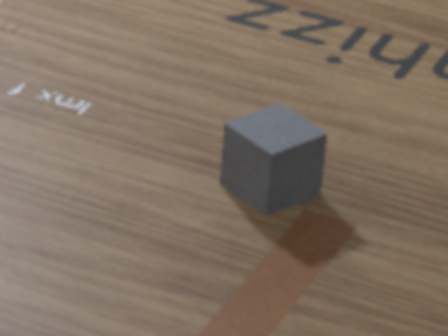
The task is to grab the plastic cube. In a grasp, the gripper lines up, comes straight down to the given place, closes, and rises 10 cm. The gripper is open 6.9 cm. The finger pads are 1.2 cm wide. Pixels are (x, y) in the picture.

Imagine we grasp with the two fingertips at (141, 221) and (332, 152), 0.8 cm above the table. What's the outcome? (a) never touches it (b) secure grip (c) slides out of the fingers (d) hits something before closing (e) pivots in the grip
b
